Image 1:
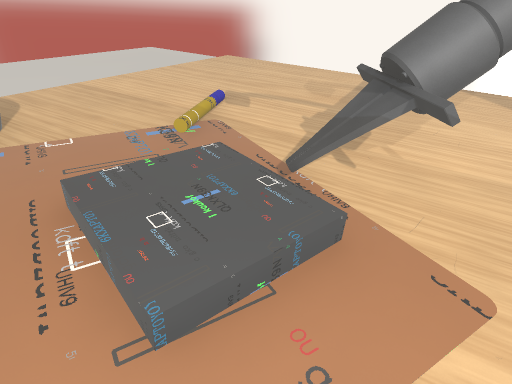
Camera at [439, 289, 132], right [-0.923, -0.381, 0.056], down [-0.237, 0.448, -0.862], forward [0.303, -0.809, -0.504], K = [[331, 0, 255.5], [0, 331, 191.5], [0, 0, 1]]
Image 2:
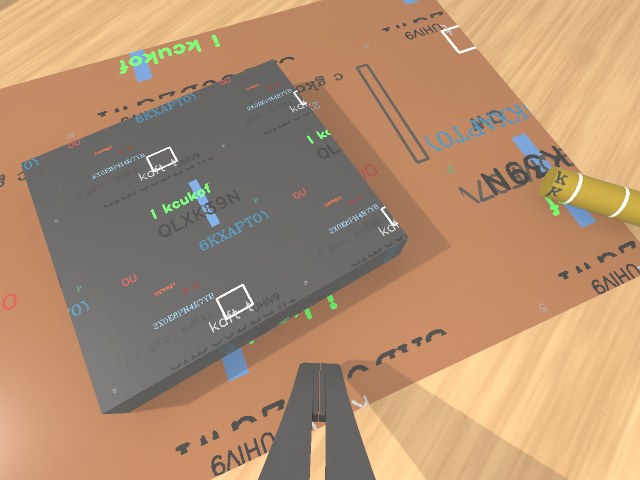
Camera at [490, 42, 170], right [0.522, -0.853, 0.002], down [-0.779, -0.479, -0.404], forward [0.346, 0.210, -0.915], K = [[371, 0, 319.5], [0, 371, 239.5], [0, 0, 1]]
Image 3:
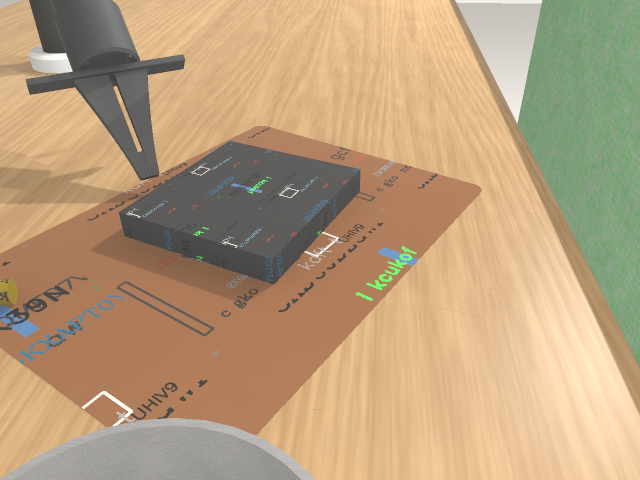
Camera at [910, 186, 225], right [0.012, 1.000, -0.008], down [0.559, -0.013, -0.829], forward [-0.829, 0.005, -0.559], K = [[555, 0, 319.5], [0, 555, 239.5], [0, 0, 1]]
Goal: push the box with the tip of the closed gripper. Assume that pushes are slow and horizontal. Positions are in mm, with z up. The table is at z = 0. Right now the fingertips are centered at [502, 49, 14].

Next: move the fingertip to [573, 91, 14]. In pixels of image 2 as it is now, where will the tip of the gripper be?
[323, 190]

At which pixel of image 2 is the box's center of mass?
[211, 209]

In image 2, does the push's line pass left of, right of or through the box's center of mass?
Right of it

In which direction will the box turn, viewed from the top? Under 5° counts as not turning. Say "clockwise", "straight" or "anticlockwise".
anticlockwise
